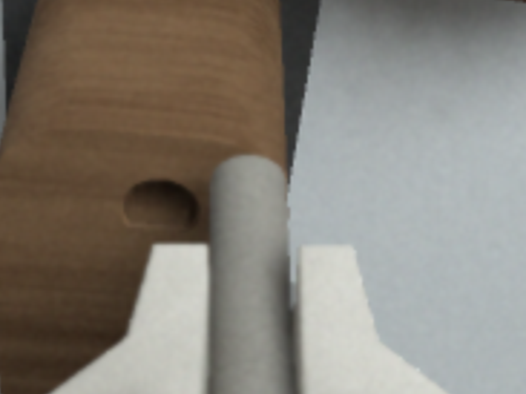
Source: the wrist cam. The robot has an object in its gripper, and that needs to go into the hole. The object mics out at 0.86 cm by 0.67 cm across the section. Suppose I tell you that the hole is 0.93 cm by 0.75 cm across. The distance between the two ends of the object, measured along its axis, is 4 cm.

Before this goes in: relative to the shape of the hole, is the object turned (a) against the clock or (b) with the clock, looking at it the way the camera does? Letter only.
a

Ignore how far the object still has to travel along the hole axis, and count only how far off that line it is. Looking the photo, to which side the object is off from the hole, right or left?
Right

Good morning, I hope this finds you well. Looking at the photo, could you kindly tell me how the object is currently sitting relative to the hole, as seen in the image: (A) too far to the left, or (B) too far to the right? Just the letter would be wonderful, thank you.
B

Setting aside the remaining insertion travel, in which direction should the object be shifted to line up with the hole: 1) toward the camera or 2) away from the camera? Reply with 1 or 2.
2

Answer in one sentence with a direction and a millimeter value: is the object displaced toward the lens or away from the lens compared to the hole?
It is displaced 11.5 mm toward the lens.

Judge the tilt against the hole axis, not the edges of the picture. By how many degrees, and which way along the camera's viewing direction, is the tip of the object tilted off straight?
4° toward the camera
